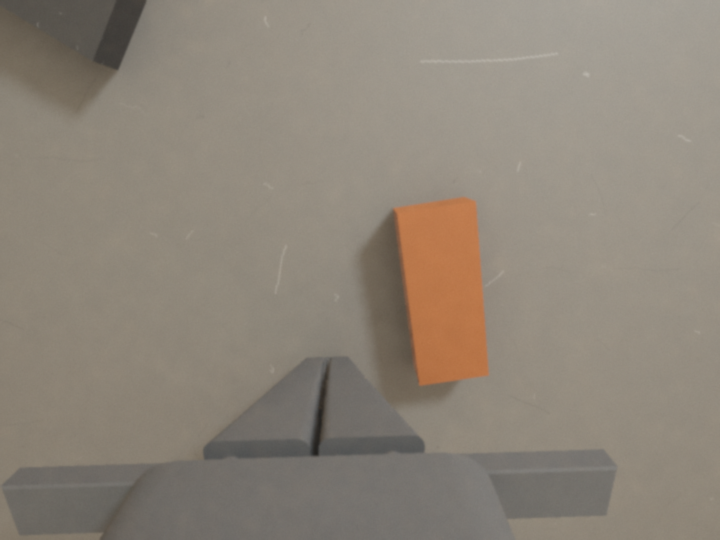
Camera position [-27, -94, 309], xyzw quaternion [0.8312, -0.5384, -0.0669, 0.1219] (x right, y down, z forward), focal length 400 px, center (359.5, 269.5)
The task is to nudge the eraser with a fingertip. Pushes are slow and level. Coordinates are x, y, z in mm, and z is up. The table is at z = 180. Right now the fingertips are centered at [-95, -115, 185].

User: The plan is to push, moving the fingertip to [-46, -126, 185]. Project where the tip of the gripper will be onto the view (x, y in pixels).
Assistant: [420, 255]

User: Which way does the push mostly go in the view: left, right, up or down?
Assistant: up

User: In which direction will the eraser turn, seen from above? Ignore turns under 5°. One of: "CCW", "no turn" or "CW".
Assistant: CW

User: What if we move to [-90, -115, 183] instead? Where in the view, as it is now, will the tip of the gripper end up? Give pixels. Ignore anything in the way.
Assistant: [333, 354]

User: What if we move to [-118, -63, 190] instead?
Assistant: [155, 376]
